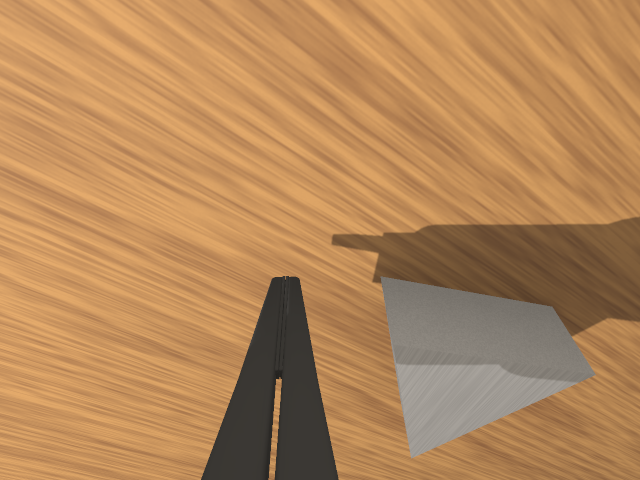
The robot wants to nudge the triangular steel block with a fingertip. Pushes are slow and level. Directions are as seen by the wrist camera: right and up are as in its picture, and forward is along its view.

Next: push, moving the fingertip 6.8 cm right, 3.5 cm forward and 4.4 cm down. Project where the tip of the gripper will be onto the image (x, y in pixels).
[459, 378]

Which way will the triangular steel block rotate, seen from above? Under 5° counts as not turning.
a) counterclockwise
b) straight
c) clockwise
c

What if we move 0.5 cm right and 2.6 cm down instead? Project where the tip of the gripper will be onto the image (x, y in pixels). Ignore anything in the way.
[301, 362]

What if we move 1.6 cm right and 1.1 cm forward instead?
[335, 277]
